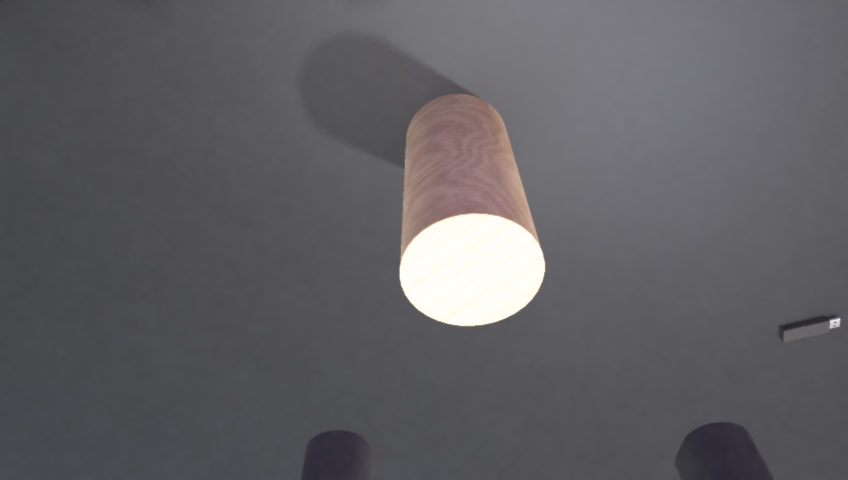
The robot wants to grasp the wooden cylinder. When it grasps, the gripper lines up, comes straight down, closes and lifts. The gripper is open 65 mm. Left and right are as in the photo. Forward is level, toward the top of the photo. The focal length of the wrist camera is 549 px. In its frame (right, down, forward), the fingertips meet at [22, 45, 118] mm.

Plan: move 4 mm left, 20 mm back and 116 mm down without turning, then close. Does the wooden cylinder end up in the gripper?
Yes

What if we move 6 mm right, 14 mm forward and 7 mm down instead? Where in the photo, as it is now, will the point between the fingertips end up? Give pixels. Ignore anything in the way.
[556, 383]

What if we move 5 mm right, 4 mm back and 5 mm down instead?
[541, 441]
